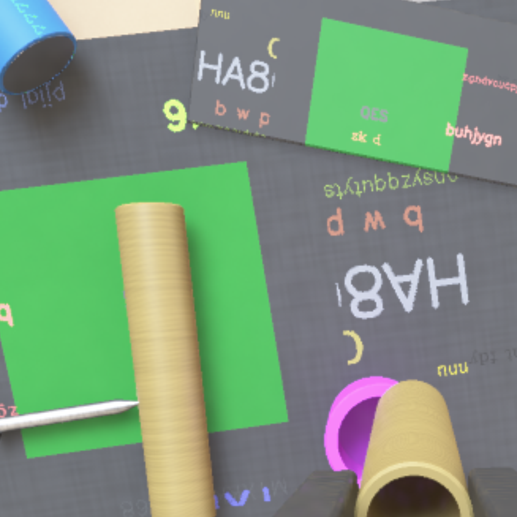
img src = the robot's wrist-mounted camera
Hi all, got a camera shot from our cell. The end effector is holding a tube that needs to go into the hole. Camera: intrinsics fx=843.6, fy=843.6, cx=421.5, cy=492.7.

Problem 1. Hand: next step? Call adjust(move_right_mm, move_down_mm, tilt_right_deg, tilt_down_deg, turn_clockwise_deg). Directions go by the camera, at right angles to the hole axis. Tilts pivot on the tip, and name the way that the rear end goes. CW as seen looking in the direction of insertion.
adjust(-6.4, 5.8, 4, -6, 0)
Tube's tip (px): [412, 416]
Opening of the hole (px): [382, 441]
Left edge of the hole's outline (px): [337, 441]
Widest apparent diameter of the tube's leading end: 72 px
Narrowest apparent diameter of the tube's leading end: 71 px
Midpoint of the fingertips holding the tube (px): [413, 499]
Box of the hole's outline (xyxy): [337, 396, 426, 485]
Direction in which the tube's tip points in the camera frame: [-0.01, -0.27, 0.96]
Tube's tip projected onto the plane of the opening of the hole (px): [410, 415]
